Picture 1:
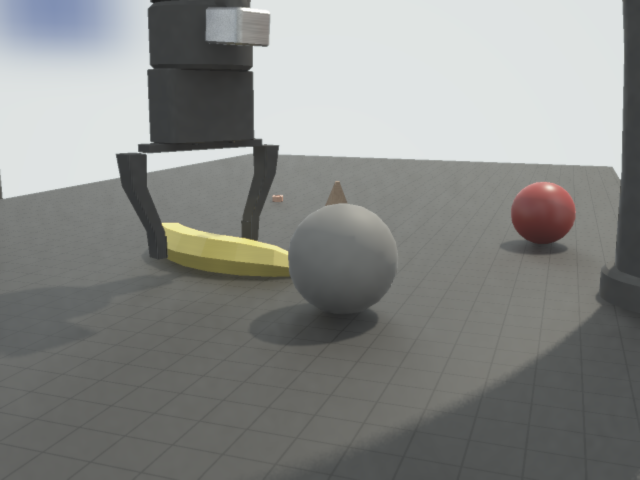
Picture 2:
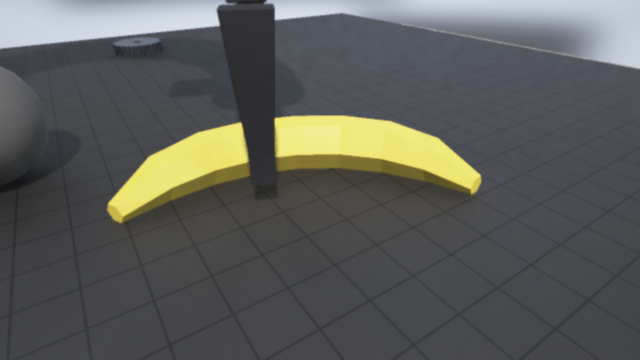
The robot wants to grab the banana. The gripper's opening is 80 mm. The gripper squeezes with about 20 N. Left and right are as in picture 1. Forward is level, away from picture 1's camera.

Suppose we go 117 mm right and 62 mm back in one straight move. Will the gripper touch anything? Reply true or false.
true
